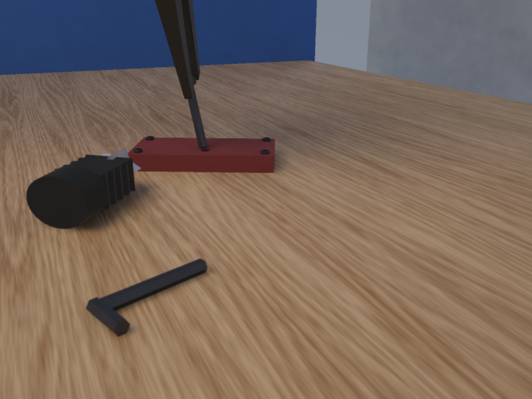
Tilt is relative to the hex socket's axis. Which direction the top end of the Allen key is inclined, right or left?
It is inclined to the left.
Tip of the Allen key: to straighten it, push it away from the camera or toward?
Away
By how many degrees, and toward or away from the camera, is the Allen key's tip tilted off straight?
17 degrees, toward the camera.
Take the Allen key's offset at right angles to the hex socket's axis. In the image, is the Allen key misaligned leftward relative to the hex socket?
Yes
